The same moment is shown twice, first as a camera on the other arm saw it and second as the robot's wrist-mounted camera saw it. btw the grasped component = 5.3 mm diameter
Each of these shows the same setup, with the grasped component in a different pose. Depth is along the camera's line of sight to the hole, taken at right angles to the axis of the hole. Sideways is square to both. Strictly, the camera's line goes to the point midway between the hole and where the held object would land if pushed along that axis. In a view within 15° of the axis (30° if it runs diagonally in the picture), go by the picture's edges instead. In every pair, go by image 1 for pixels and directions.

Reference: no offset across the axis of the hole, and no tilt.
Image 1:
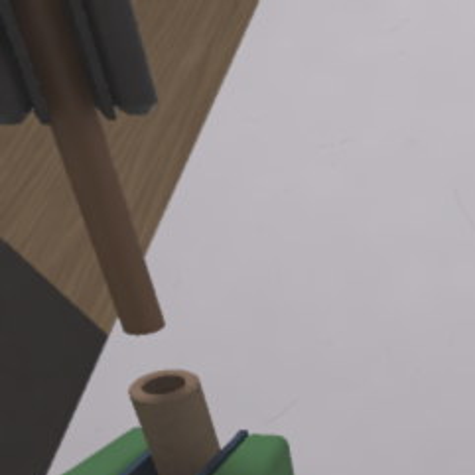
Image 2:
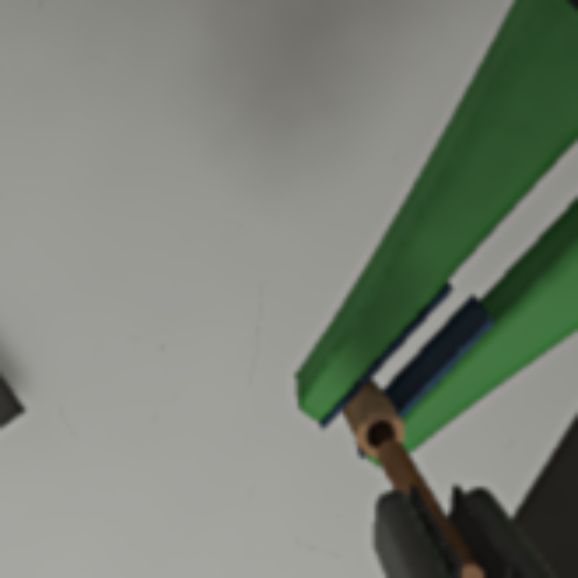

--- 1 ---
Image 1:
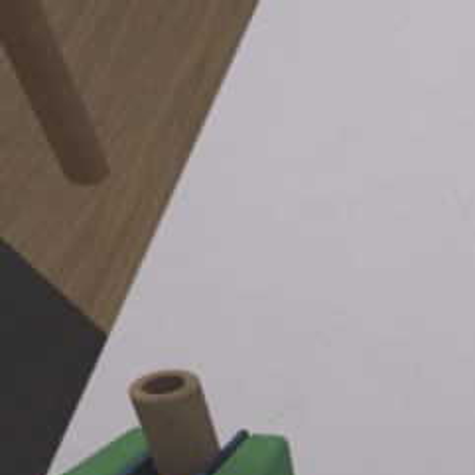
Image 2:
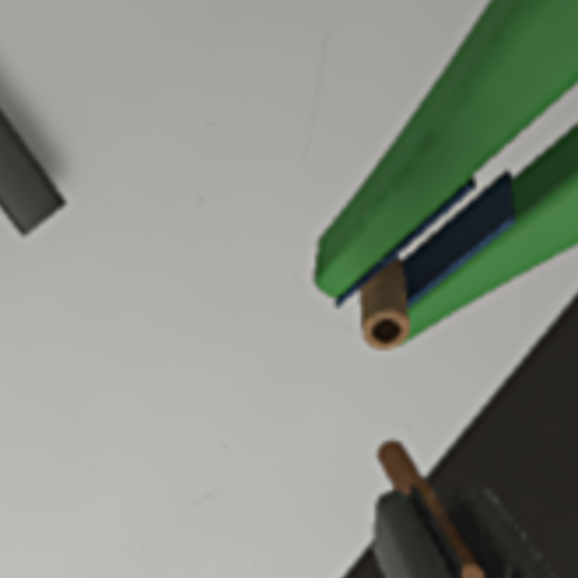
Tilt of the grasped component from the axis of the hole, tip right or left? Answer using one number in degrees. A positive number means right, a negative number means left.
4.3

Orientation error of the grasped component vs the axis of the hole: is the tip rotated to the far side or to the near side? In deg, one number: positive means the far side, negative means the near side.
21.4

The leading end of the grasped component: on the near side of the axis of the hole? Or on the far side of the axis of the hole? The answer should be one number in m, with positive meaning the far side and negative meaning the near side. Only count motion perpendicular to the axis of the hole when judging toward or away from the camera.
0.0059

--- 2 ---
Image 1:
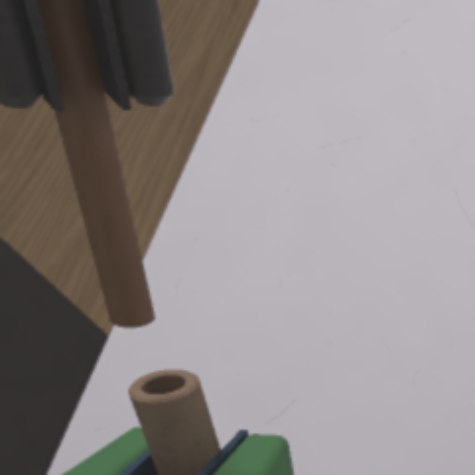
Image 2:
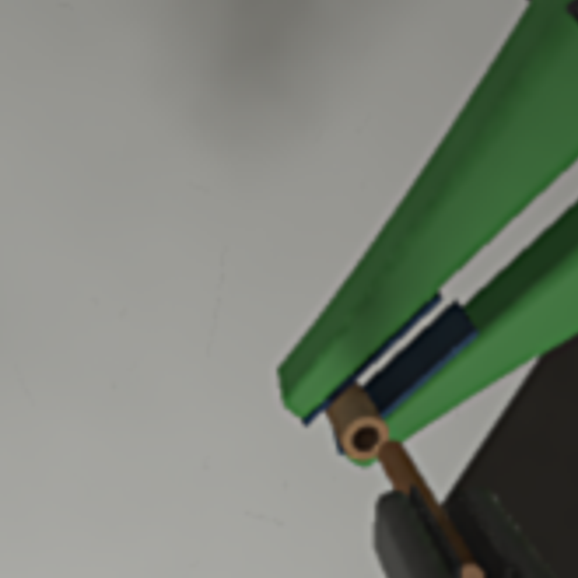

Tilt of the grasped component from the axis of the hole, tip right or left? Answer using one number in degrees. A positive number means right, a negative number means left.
-4.4

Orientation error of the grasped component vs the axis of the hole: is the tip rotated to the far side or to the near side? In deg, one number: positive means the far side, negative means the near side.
3.7

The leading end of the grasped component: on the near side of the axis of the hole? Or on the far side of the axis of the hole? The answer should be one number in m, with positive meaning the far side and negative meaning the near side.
-0.0029

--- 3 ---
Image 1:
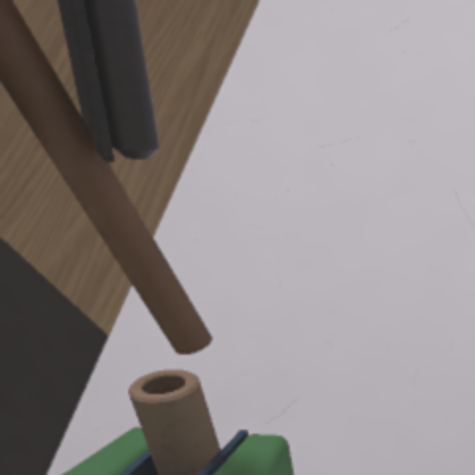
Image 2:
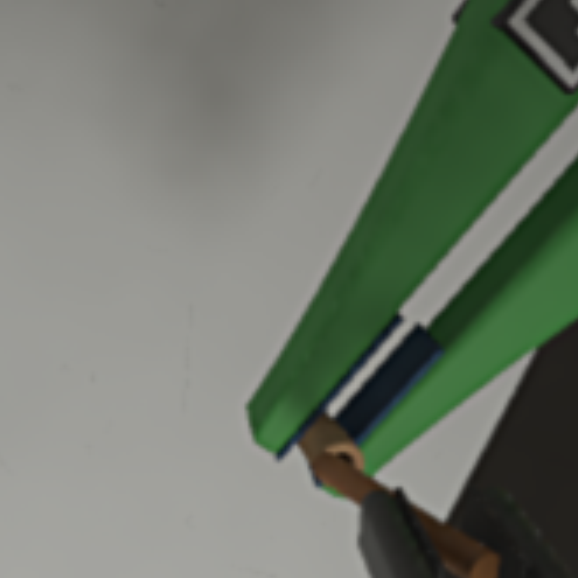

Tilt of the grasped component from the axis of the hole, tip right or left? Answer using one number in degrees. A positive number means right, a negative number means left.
12.8

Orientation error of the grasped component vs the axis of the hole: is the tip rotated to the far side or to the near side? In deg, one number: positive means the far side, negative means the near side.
3.2
